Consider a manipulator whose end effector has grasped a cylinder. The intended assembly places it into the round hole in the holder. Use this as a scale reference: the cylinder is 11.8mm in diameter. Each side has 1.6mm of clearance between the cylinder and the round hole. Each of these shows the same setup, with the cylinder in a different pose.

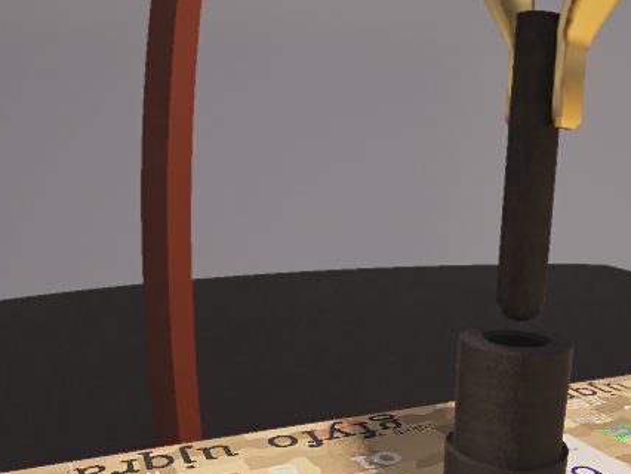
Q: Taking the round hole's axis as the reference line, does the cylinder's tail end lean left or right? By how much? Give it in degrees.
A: 0°

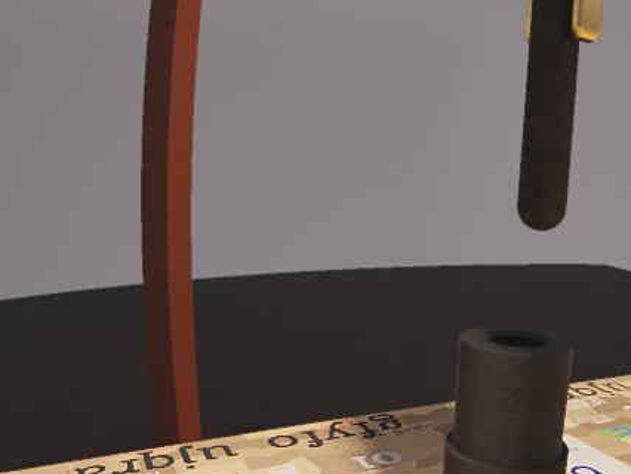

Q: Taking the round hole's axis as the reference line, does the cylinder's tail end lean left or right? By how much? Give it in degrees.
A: 0°

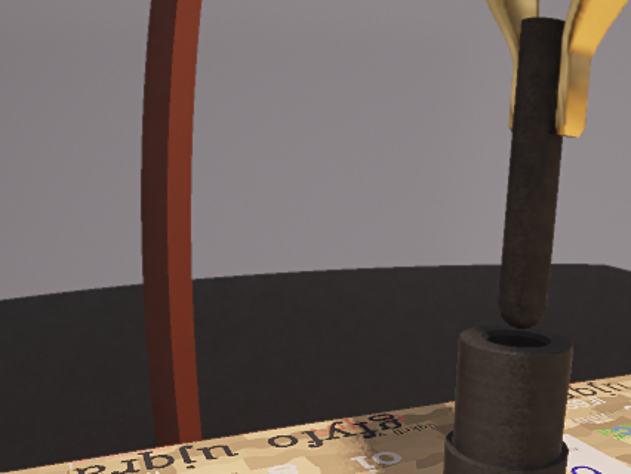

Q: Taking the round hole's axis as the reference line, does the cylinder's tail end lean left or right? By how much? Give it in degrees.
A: 0°

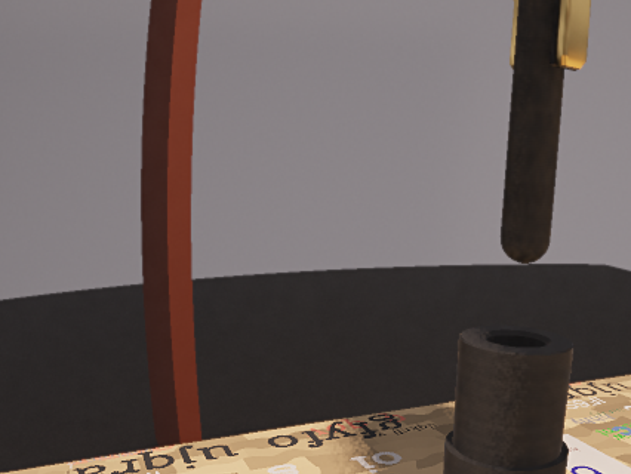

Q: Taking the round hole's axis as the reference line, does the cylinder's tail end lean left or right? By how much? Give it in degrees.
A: 0°

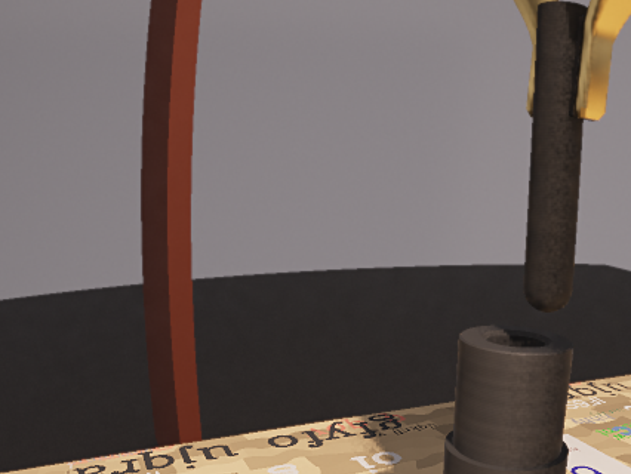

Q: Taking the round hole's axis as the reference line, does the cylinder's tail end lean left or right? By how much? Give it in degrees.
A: Left, 2°

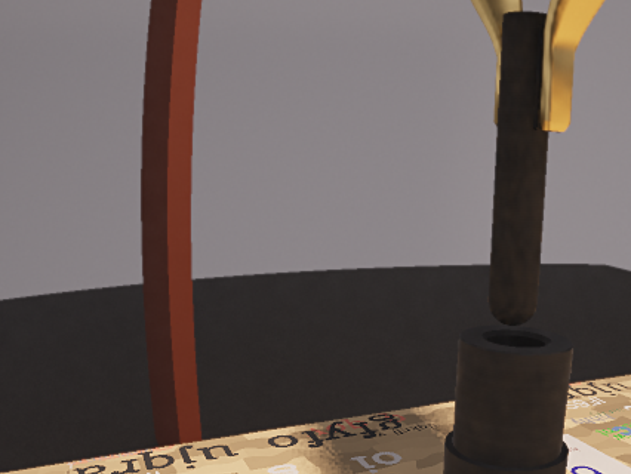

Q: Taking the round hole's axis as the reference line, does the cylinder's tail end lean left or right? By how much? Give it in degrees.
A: Left, 1°

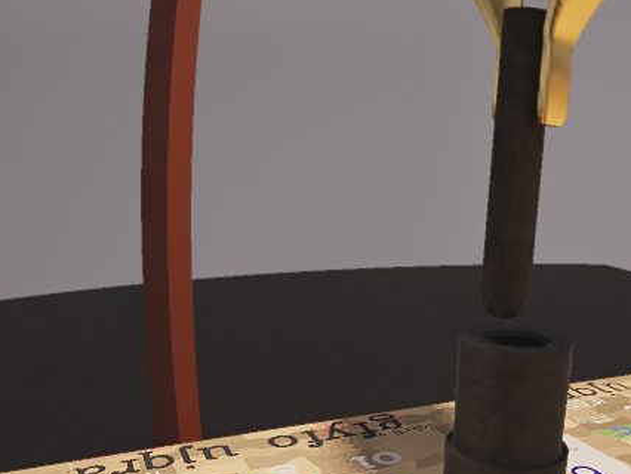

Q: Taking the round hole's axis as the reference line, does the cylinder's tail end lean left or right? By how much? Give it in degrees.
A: 0°

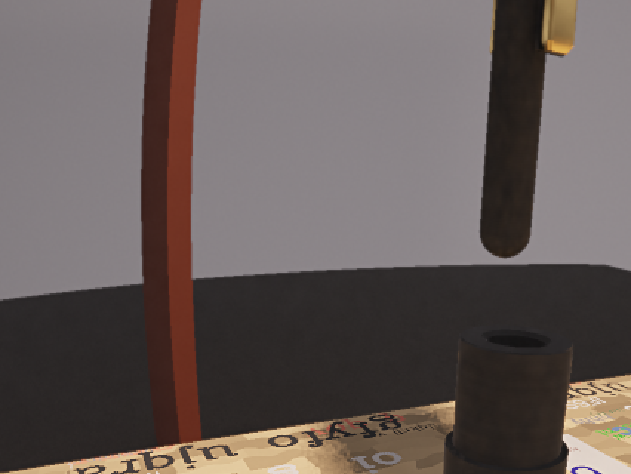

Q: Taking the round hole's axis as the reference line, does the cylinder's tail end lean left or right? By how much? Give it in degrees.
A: 0°
